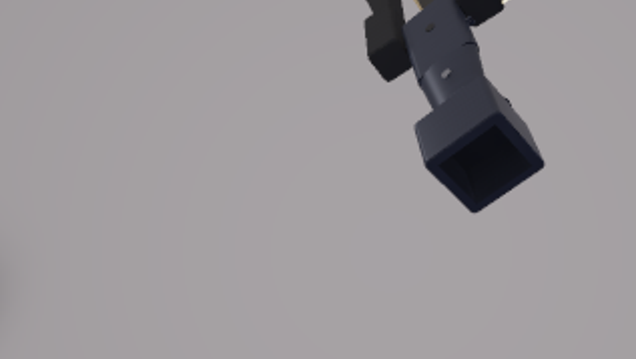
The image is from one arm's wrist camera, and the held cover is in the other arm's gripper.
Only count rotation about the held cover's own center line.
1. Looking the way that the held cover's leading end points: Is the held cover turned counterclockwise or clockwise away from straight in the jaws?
clockwise
